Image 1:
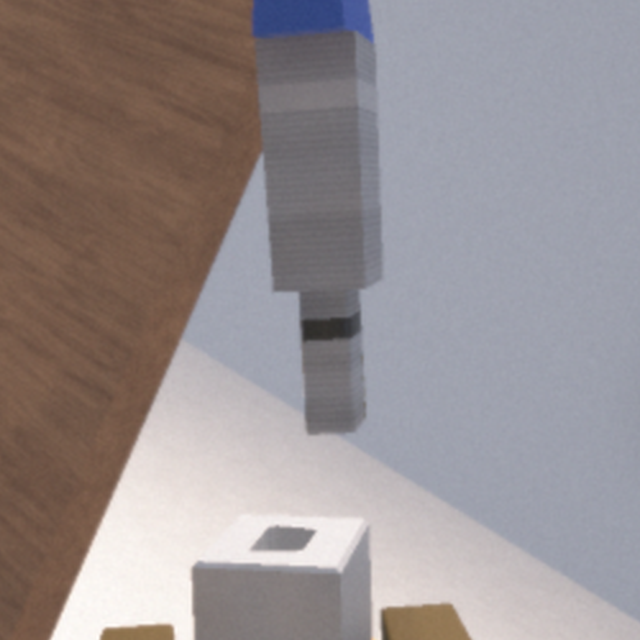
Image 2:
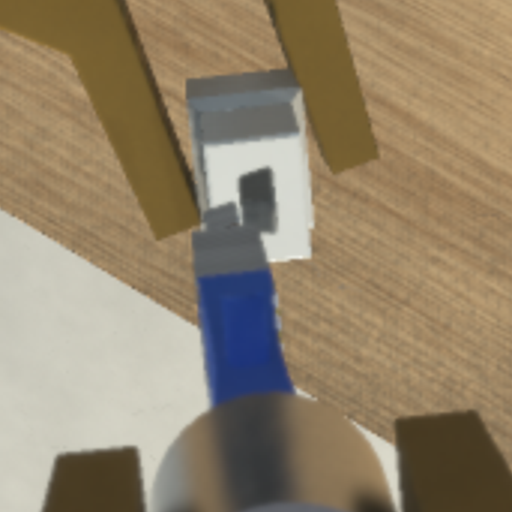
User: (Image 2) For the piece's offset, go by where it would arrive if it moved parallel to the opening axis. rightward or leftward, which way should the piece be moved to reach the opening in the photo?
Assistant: rightward

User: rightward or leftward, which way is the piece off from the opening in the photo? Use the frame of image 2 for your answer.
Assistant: leftward

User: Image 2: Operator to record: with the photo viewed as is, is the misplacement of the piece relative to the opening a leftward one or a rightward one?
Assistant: Leftward
